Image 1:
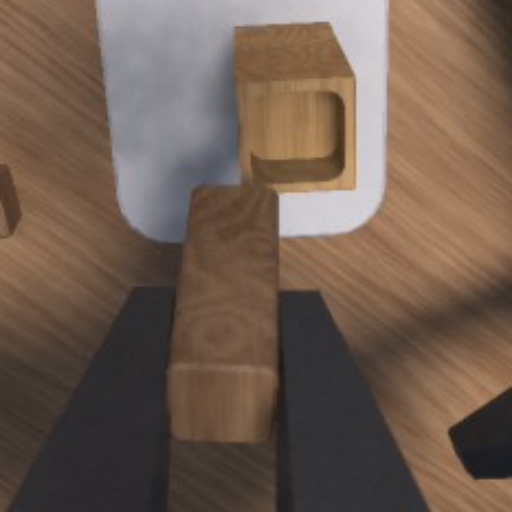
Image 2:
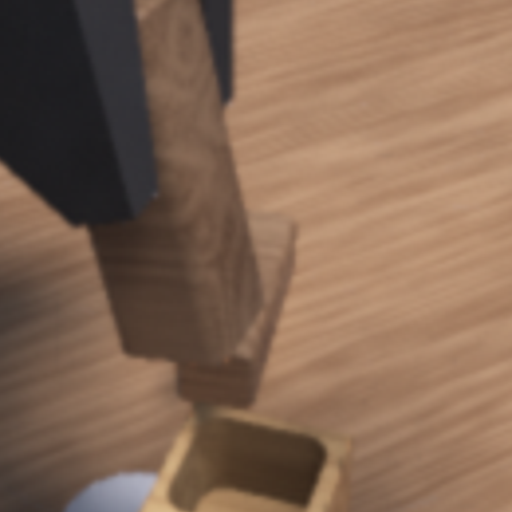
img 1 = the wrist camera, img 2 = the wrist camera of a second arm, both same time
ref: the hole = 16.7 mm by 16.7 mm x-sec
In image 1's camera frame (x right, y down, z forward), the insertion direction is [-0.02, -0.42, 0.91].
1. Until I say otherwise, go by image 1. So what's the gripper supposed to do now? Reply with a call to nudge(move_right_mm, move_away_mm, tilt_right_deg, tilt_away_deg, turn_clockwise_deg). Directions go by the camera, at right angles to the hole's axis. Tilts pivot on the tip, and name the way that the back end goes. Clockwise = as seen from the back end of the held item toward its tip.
nudge(12.3, -9.8, 4, -12, -4)
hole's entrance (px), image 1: [297, 138]
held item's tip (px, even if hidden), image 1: [234, 219]
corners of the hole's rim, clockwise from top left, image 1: [247, 94], [345, 89], [345, 180], [251, 185]
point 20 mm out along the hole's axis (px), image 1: [306, 177]
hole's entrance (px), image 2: [248, 473]
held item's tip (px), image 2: [195, 329]
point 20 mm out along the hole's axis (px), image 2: [247, 347]
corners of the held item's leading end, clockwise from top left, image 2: [170, 295], [266, 302], [223, 366], [123, 357]
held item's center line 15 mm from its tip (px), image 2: [168, 224]
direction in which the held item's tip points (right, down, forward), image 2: [0.19, 0.82, 0.53]
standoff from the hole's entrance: 10.3 mm
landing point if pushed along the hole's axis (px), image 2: [197, 390]
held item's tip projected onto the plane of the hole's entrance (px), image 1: [234, 197]
